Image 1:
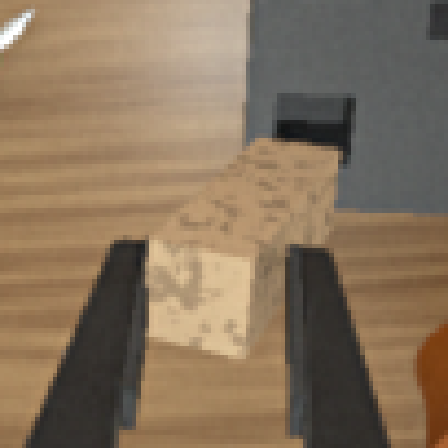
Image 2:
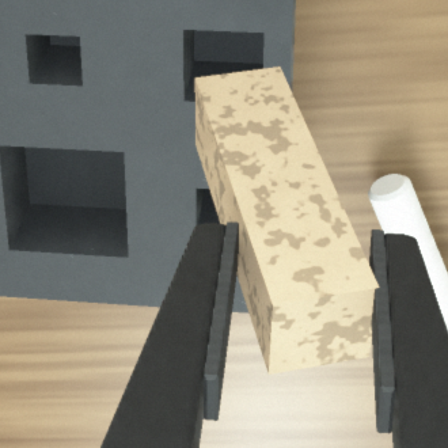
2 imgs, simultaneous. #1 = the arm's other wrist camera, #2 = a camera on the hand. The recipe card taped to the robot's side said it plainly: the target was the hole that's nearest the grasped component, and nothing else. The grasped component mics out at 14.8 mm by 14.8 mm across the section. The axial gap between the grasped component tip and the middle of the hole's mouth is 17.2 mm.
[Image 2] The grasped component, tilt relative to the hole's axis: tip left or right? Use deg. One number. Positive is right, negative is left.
-20
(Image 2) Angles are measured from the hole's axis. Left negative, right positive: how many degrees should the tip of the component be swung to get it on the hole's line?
20°
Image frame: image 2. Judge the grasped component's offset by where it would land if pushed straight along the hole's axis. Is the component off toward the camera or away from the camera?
toward the camera
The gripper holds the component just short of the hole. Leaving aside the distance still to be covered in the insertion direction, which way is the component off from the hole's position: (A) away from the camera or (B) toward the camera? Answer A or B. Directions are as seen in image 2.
B
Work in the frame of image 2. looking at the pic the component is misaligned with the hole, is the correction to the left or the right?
to the left
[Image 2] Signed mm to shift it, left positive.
3.7 mm
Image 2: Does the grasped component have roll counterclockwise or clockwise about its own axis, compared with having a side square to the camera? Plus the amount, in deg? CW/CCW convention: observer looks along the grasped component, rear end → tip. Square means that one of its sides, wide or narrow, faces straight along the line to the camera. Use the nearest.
Clockwise, 17°
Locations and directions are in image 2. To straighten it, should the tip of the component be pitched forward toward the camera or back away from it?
The tip should be pitched back away from the camera.
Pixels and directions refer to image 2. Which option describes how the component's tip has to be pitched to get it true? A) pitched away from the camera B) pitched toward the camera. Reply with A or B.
A
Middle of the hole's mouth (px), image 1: (313, 130)
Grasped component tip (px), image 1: (295, 183)
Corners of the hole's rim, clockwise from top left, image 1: (276, 92), (356, 96), (348, 166), (271, 163)
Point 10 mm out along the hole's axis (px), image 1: (316, 157)
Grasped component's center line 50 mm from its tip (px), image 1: (196, 299)
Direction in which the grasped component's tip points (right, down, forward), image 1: [0.42, -0.24, 0.88]
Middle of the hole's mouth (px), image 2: (223, 67)
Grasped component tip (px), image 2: (237, 106)
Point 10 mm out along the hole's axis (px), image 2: (218, 92)
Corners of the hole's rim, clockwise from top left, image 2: (182, 29), (264, 32), (262, 104), (183, 101)
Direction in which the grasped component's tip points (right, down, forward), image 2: [-0.20, -0.60, 0.77]
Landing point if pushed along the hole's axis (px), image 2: (244, 62)
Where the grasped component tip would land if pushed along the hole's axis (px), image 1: (292, 135)
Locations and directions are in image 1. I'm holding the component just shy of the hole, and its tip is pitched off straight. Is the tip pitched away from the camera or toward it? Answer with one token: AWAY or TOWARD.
AWAY
